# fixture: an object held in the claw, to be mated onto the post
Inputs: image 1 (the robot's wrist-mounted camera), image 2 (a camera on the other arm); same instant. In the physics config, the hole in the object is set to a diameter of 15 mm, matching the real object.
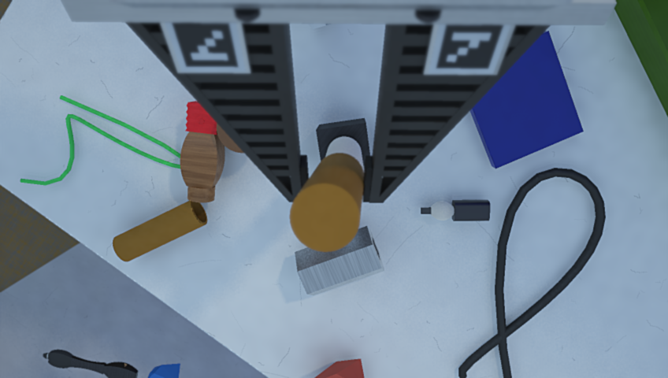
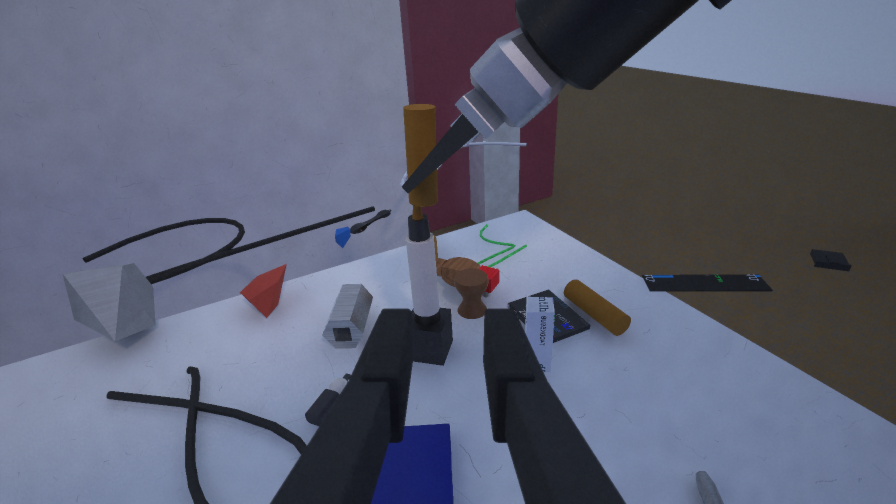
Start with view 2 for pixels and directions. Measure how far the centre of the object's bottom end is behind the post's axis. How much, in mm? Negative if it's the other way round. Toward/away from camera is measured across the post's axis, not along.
-1.7
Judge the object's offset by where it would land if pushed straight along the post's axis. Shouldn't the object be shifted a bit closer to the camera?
No
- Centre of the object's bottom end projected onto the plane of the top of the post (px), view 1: (339,175)
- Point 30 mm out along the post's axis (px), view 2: (412,158)
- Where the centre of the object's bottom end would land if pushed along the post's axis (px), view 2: (423,204)
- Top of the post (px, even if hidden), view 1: (341,188)
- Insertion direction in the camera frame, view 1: [0.03, -0.23, 0.97]
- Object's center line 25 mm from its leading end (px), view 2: (421,162)
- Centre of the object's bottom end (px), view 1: (339,176)
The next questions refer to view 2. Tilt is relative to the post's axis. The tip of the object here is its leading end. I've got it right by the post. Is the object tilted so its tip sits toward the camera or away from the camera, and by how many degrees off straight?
Tip toward the camera, 1.9°
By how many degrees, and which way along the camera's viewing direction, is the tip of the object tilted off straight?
1.9° toward the camera
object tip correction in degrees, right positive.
2.2
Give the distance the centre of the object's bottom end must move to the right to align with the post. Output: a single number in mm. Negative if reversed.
-4.6
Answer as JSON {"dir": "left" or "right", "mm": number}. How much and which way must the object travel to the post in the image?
{"dir": "left", "mm": 4.6}
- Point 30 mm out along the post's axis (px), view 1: (340,209)
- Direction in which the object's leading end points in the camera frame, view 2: [0.02, 0.88, 0.47]
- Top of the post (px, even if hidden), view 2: (416,204)
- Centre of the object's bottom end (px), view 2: (423,201)
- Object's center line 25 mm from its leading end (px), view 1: (334,191)
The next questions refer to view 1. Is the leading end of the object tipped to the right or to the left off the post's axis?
Right
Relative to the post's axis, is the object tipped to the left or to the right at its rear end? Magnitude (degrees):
2.7° left
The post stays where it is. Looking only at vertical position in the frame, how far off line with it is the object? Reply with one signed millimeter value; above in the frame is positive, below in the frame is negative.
+4.8 mm
